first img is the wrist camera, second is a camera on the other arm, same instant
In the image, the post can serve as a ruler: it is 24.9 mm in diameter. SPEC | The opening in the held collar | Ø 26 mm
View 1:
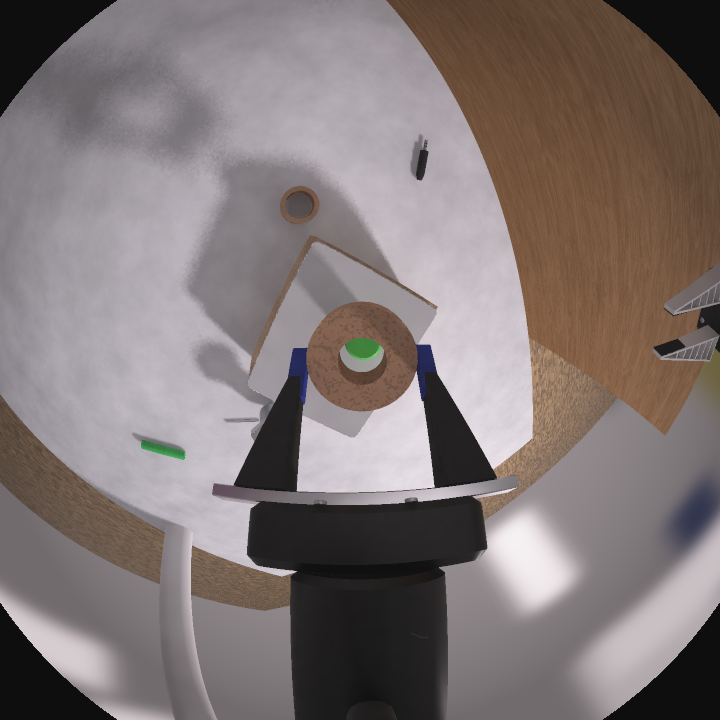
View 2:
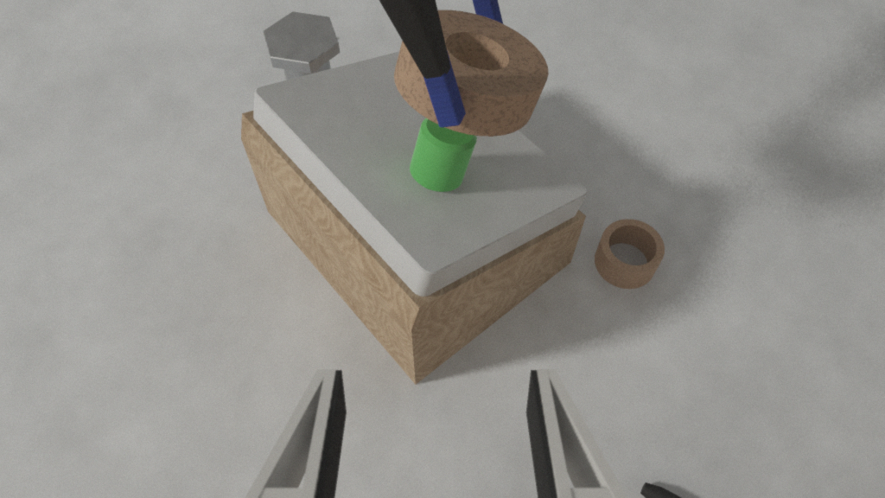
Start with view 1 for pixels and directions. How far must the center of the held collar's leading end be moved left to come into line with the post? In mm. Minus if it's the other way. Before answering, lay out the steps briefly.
Leading end at [361, 351], post at [363, 343]
Gap along the axis ≈ 19.2 mm
Pushed straight on, it lands at [361, 342]
Its miss has a component of 2.4 px left
Scale that way ≈ 1.53 px/mm
Offset = 2.4 / 1.53 = 1.6 mm
Answer: -1.6
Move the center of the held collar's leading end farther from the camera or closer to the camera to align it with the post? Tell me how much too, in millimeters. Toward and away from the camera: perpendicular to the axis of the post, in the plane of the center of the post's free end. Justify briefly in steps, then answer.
View 1: leading end at [361, 351], post at [363, 343]
View 2: leading end at [463, 90], post at [450, 128]
Let g be the gap along the axis, d the offset away from view 1's camera, and s the offset to the right in view 1
s ≈ -1.6 mm
In view 1 it looks 4.8 mm out along the axis: 0.28 g + 0.96 d + 0.02 s = 4.8
In view 2 it looks 16.5 mm out along the axis: 0.81 g + 0.03 d - 0.58 s = 16.5
Solving: g = 19.2 mm, d = -0.6 mm
Answer: 0.6 mm farther
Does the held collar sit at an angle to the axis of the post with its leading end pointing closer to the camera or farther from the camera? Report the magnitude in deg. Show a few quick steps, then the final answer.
Leading end at [361, 351]
10 mm back along its center line: [361, 356]
If it were straight, that would be at [362, 357]
The difference has a component of 0.4 px closer to the camera
At about 1.71 px/mm, that's 0.4 / 1.71 = 0.2 mm
Its back end leans asin(0.2 / 10) = 1° that way, so its leading end points farther from the camera
Answer: 1° farther
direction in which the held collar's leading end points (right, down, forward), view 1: [0.00, -0.32, 0.95]
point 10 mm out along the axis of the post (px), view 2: [456, 110]
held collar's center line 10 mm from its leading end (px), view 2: [471, 69]
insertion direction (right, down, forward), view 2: [-0.23, 0.67, 0.71]
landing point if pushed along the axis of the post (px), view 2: [452, 127]
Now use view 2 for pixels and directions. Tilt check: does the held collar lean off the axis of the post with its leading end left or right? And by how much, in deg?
1° left
